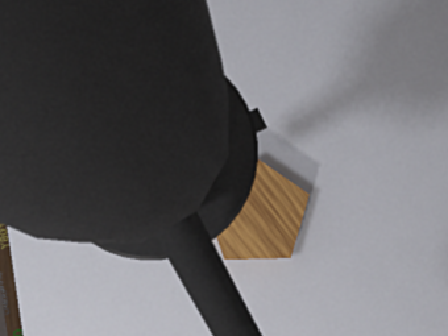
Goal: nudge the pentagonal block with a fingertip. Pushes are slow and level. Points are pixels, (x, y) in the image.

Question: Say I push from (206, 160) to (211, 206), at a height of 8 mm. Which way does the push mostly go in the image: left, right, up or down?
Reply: down

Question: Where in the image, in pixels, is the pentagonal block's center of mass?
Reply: (256, 213)

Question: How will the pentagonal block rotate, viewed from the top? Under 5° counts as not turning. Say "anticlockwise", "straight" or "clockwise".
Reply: anticlockwise
